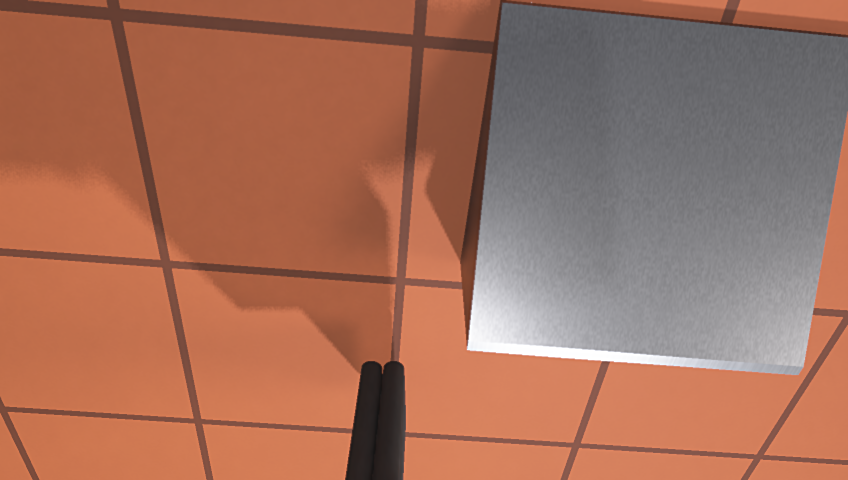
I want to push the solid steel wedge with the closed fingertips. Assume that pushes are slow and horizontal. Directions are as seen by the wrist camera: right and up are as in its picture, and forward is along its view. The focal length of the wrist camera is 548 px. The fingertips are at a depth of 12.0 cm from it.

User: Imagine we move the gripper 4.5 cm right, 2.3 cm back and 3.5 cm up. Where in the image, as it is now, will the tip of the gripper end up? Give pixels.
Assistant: (627, 231)

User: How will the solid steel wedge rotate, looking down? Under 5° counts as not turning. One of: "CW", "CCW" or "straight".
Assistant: CW

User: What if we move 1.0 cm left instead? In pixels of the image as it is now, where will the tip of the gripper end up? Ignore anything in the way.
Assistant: (340, 393)
